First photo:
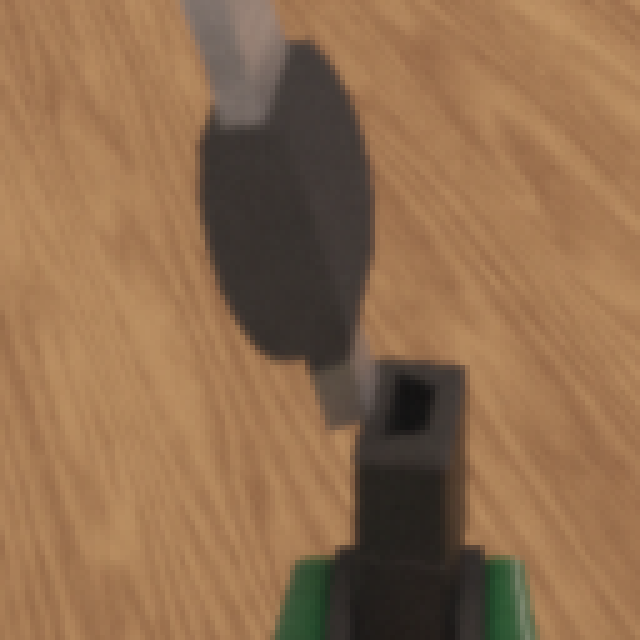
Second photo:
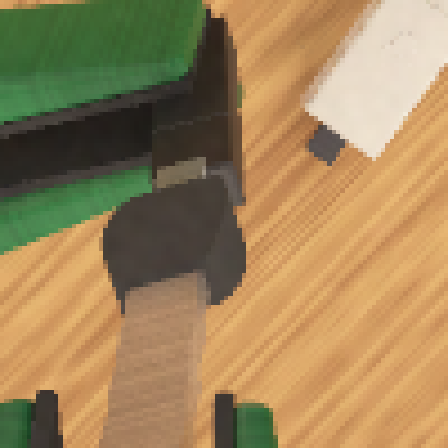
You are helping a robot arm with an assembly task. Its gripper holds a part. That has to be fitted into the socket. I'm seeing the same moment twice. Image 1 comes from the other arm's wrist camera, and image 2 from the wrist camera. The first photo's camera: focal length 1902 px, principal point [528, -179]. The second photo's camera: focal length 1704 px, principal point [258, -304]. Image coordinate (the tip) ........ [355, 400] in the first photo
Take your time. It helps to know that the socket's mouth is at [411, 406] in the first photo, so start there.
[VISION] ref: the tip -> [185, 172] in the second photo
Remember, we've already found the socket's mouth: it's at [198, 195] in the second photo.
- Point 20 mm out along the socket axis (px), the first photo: [408, 120]
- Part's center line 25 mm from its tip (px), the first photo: [239, 36]
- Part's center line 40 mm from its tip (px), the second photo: [149, 424]
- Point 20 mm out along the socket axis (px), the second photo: [200, 347]
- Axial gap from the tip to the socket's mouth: 0.4 mm
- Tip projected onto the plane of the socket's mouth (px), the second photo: [185, 169]
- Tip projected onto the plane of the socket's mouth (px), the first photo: [355, 405]
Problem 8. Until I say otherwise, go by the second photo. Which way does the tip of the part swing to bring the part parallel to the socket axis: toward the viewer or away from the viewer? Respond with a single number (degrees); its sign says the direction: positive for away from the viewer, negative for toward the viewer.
-12
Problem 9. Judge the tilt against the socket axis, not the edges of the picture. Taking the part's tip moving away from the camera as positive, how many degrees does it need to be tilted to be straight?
-12°
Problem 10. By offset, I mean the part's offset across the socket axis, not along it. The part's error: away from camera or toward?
Toward the camera.
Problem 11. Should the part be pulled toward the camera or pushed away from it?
pushed
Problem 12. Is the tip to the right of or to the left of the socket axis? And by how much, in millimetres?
Left, 1.2 mm
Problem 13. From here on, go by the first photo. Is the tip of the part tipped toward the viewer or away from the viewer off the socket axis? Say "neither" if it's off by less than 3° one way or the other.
neither
